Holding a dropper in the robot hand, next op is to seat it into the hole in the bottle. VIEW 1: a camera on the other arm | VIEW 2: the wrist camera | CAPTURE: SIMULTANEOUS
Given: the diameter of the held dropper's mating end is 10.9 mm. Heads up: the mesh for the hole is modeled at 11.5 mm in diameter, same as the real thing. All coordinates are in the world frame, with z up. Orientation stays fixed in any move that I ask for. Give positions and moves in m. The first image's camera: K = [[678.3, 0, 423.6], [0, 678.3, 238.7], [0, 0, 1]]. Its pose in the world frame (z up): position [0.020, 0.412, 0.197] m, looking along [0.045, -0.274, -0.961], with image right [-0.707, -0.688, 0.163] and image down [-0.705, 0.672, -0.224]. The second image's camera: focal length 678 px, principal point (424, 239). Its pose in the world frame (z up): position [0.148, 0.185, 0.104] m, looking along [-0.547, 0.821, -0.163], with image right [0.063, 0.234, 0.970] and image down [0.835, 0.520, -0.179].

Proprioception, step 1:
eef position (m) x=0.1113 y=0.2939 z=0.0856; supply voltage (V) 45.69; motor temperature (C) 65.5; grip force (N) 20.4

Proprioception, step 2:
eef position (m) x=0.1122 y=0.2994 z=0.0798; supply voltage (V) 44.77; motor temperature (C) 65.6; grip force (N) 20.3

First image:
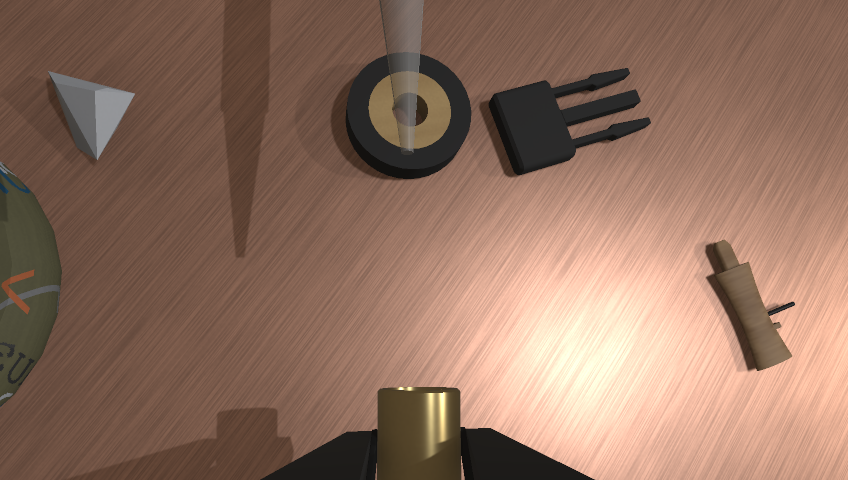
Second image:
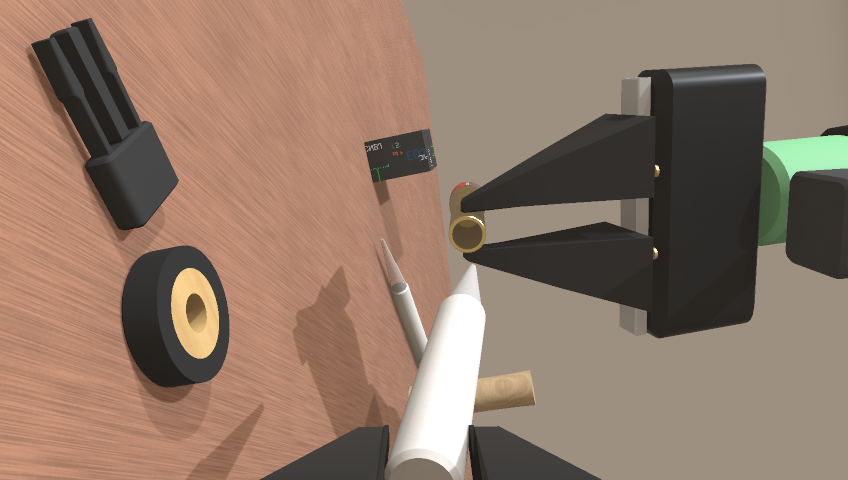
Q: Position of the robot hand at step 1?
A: x=0.1113 y=0.2939 z=0.0856

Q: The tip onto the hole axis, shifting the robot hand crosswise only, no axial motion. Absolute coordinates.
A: x=0.1107 y=0.2978 z=0.0785

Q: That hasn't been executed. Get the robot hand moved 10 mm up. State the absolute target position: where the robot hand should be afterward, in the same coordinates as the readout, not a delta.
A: x=0.1122 y=0.2994 z=0.0898
